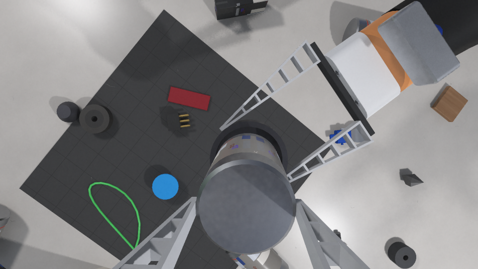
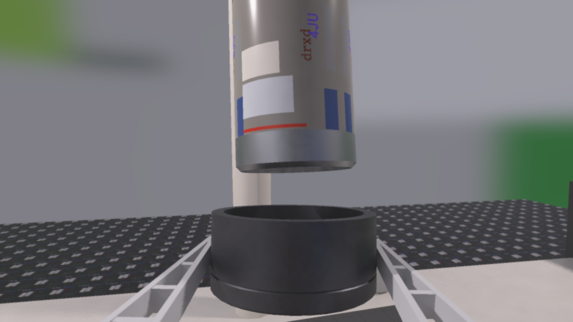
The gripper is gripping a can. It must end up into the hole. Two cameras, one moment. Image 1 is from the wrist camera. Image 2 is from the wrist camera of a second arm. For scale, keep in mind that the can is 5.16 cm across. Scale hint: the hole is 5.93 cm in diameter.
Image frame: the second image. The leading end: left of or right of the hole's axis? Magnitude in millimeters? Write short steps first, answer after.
Leading end at (296, 170), hole at (293, 211)
Gap along the axis ≈ 17.5 mm
Pushed straight in, it lands at (295, 211)
Its miss has a component of 2.1 px right
Scale that way ≈ 2.33 px/mm
Offset = 2.1 / 2.33 = 0.9 mm
Final answer: Right, 0.9 mm

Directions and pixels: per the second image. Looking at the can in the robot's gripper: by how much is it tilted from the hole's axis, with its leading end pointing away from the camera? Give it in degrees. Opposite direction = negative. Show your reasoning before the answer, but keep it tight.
Leading end at (296, 170)
50 mm back along its center line: (292, 58)
If it were straight, that would be at (297, 56)
The difference has a component of 1.2 px farther from the camera
At about 0.8 px/mm, that's 1.2 / 0.8 = 1.5 mm
Its tail end leans asin(1.5 / 50) = 2° that way, so its leading end points closer to the camera
Final answer: -2

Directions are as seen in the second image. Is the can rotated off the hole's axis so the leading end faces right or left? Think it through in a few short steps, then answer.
Leading end at (296, 170)
50 mm back along its center line: (292, 58)
If it were straight, that would be at (297, 56)
The difference has a component of 5.2 px left
At about 2.26 px/mm, that's 5.2 / 2.26 = 2.3 mm
Its tail end leans asin(2.3 / 50) = 3° that way, so its leading end points right
Final answer: Right
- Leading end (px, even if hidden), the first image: (247, 163)
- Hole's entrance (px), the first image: (248, 160)
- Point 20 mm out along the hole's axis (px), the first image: (248, 165)
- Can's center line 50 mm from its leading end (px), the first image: (246, 183)
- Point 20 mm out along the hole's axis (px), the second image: (294, 164)
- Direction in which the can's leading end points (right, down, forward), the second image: [0.03, 1.00, -0.08]
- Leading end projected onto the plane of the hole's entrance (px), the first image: (247, 159)
